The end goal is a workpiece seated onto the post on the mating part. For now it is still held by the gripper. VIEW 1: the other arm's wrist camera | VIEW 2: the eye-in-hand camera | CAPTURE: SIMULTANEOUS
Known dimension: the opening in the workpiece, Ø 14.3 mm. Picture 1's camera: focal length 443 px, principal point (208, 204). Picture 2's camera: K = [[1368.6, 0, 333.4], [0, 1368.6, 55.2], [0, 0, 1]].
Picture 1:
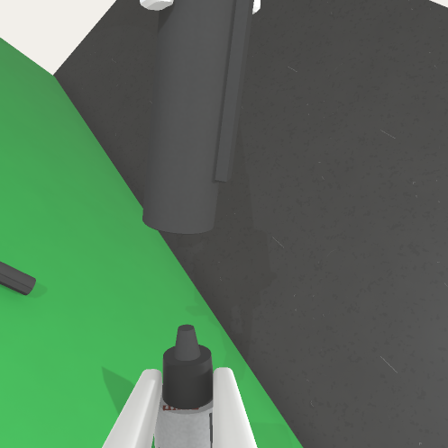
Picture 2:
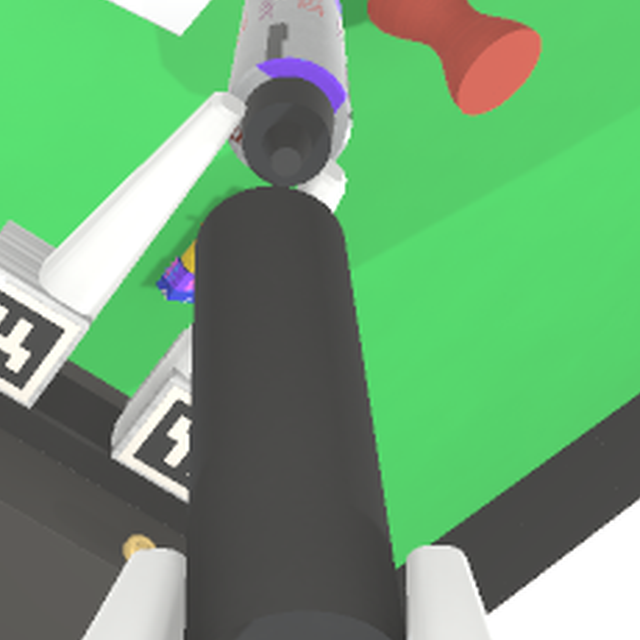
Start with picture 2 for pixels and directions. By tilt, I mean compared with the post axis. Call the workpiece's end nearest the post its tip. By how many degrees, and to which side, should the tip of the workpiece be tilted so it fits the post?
4° to the right
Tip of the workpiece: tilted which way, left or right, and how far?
4° to the left
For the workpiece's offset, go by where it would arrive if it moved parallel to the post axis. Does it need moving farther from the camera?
No.
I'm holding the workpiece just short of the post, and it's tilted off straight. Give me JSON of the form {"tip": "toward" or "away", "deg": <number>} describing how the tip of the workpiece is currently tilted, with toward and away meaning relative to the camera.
{"tip": "toward", "deg": 10}
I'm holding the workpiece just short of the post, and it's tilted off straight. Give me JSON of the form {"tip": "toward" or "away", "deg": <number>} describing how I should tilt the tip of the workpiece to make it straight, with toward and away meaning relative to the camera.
{"tip": "away", "deg": 10}
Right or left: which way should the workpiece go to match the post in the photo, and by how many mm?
Right, 1.3 mm
